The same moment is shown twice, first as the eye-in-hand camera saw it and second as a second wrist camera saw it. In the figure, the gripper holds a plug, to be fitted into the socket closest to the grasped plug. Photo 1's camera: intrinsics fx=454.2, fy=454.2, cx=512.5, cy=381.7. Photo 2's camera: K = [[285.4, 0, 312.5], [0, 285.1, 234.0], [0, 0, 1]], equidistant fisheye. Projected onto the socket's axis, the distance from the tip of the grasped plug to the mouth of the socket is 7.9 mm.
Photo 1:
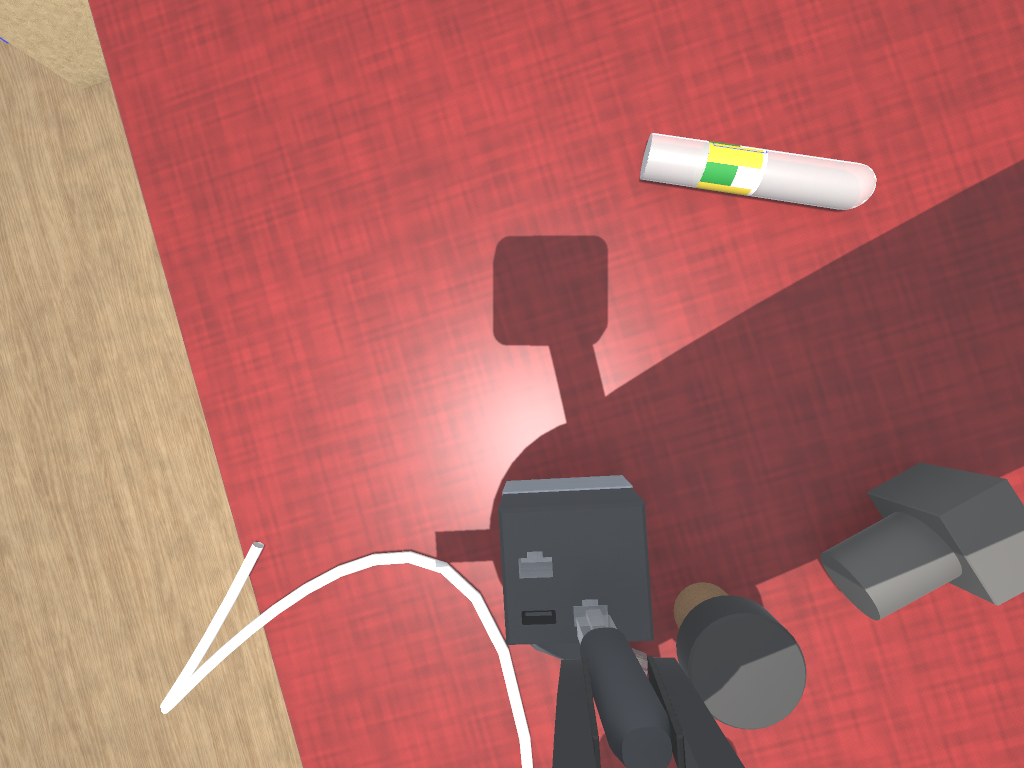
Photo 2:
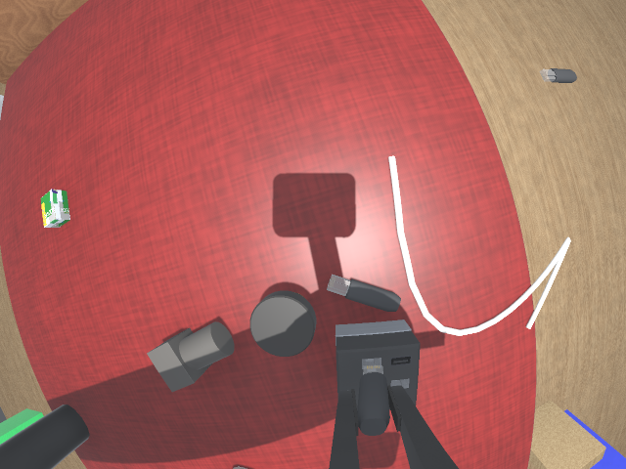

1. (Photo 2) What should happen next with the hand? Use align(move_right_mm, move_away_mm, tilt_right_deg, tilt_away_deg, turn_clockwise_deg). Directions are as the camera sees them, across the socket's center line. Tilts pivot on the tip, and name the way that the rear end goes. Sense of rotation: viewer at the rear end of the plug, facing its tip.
align(0.2, -0.7, 6, 1, 0)

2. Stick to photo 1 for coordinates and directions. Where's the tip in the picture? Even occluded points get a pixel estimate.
x=593, y=625

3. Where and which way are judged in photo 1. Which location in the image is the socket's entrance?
x=590, y=615

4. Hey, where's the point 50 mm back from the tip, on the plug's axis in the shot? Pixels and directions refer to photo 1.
x=639, y=732

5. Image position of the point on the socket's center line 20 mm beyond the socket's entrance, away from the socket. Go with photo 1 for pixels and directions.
x=597, y=646

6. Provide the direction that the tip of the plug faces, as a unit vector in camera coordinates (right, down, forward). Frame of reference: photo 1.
[-0.04, 0.03, 1.00]

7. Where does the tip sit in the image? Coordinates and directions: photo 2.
x=373, y=370

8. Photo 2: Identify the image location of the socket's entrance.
x=371, y=363

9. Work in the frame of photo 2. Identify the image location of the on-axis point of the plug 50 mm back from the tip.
x=373, y=419

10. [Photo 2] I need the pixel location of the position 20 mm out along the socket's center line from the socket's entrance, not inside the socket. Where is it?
x=375, y=378

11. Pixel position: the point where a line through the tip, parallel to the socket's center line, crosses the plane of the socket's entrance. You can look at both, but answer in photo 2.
x=371, y=364

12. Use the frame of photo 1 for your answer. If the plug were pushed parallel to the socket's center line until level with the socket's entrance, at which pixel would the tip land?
x=590, y=613

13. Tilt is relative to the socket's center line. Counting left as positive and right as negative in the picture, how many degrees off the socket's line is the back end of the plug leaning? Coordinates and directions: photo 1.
-6°

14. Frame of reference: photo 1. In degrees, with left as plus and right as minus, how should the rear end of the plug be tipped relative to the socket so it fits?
+6°
